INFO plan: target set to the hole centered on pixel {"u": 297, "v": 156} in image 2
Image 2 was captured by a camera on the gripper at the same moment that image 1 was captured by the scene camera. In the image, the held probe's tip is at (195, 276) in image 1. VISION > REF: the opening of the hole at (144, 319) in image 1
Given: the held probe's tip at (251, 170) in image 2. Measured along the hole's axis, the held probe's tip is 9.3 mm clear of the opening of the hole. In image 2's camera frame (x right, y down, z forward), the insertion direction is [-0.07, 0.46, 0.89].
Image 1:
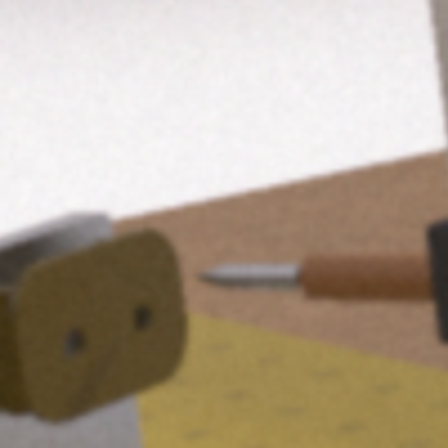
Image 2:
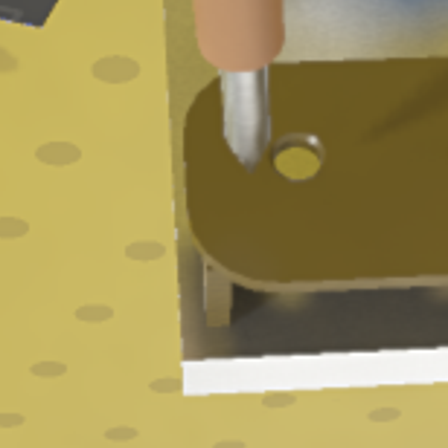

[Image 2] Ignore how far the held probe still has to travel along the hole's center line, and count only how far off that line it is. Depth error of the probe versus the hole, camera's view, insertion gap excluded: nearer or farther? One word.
nearer

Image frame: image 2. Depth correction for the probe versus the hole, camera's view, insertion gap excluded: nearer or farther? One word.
farther

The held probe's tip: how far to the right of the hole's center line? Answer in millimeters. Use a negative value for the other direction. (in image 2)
-5.5

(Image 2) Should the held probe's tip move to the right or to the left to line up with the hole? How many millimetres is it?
right, 5.5 mm
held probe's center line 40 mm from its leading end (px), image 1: (371, 277)
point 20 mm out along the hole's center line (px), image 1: (225, 321)
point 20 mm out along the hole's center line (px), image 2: (304, 64)
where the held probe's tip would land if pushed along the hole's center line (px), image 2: (249, 210)
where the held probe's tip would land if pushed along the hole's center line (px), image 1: (158, 276)

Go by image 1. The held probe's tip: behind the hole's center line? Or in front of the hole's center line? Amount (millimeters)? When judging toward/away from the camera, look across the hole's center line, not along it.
behind, 4.5 mm

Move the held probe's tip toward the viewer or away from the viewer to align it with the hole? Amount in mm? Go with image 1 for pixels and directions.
toward, 4.5 mm
